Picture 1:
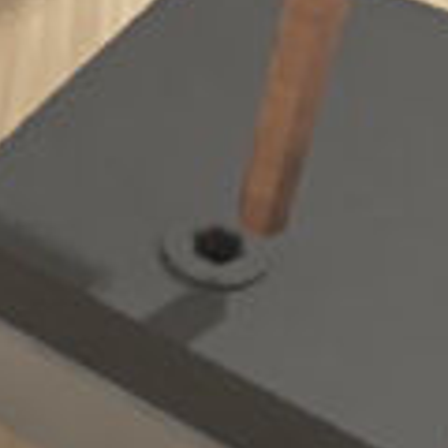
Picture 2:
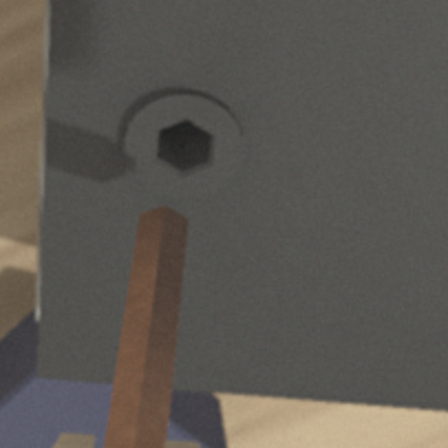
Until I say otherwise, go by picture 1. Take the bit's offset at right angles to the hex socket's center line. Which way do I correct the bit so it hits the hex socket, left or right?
left

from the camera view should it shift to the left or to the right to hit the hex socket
to the left

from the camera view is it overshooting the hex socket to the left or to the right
to the right

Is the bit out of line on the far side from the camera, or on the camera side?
On the camera side, 2.9 mm.

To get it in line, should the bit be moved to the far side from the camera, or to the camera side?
To the far side from the camera, 2.9 mm.

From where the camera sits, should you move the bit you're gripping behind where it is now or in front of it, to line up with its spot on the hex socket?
Behind
